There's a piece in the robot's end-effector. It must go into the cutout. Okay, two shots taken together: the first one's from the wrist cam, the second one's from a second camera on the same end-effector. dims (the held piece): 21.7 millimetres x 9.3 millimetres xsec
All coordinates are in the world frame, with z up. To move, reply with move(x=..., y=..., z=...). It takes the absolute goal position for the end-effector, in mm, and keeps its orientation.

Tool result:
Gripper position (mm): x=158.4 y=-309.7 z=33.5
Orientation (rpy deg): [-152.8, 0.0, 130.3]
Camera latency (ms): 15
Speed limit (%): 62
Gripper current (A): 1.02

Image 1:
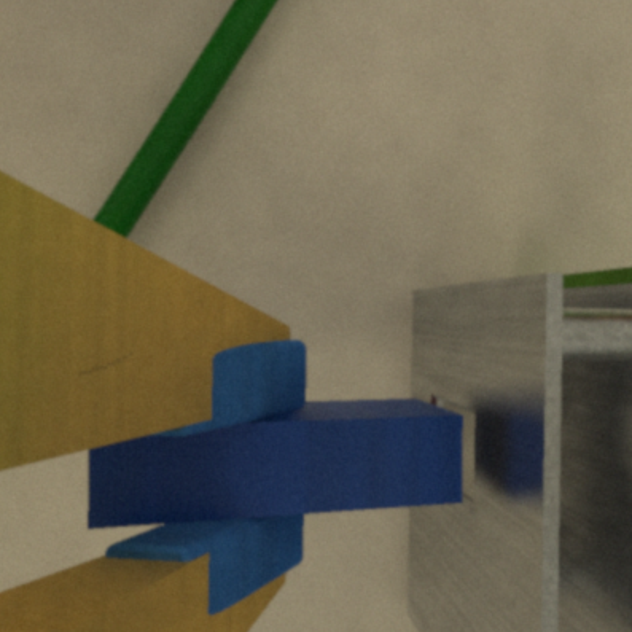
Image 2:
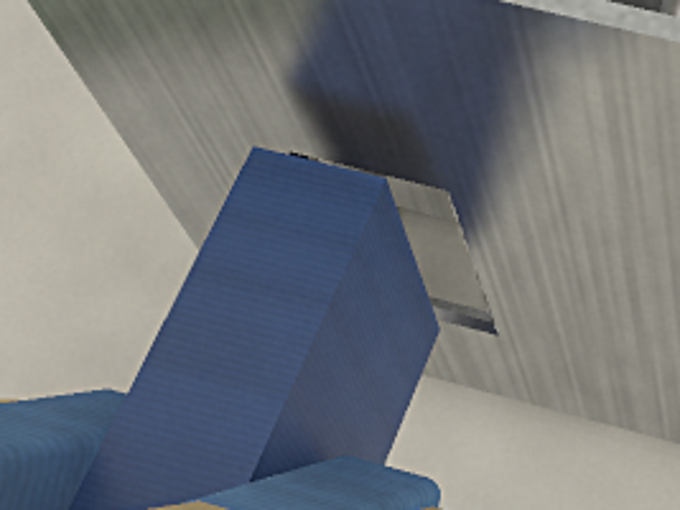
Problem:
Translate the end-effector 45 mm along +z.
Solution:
move(x=158.4, y=-309.7, z=78.5)
